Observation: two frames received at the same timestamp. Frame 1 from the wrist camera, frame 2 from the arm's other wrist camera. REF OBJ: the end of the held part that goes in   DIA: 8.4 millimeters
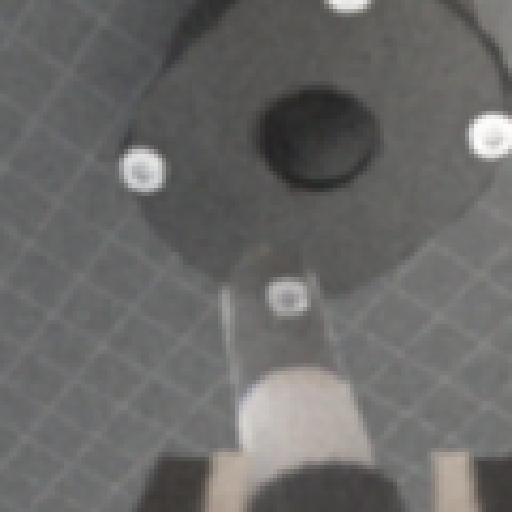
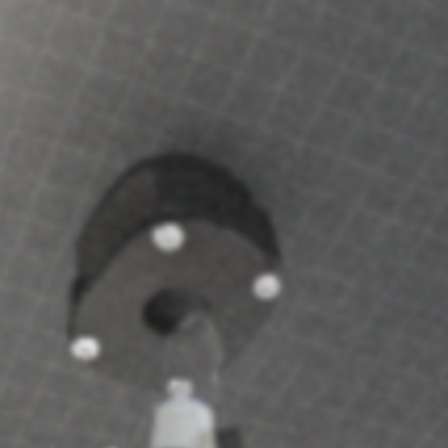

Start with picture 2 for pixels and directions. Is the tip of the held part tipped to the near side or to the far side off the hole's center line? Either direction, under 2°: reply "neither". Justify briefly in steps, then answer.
Tip at (198, 313)
20 mm back along its center line: (186, 402)
If it were straight, that would be at (210, 395)
The difference has a component of 5.0 px to the far side
At about 4.81 px/mm, that's 5.0 / 4.81 = 1.0 mm
Its back end leans asin(1.0 / 20) = 3° that way, so its tip points to the near side
Answer: Near side

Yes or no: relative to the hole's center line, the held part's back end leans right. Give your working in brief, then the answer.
Tip at (198, 313)
20 mm back along its center line: (186, 402)
If it were straight, that would be at (210, 395)
The difference has a component of 24.0 px left
At about 6.66 px/mm, that's 24.0 / 6.66 = 3.6 mm
Its back end leans asin(3.6 / 20) = 10° that way, so its tip points right
Answer: No

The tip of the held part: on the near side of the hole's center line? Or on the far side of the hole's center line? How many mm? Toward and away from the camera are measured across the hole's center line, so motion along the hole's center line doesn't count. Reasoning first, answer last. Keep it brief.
Picture 2: tip at (198, 313), hole at (175, 316)
Picture 1: tip at (260, 252), hole at (315, 145)
Let g be the gap along the axis, d the offset away from picture 2's camera, and s the offset to the right in picture 2
s ≈ 4.1 mm
In picture 2 it looks -0.1 mm out along the axis: 0.62 g + 0.78 d - 0.02 s = -0.1
In picture 1 it looks 10.2 mm out along the axis: 0.45 g - 0.89 d - 0.07 s = 10.2
Solving: g = 9.0 mm, d = -7.2 mm
Answer: Near side, 7.2 mm
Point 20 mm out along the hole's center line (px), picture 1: (310, 258)
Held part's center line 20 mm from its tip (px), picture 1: (290, 387)
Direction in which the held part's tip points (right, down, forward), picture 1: [-0.19, -0.32, 0.93]
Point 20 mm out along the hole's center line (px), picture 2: (183, 392)
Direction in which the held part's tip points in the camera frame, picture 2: [0.18, -0.63, 0.76]
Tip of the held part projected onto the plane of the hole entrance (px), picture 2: (193, 281)
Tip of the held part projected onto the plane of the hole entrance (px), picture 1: (266, 203)

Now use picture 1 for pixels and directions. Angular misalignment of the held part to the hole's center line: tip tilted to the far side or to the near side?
Far side

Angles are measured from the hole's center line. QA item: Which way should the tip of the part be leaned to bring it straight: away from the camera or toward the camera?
The tip should be leaned 3° toward the camera.
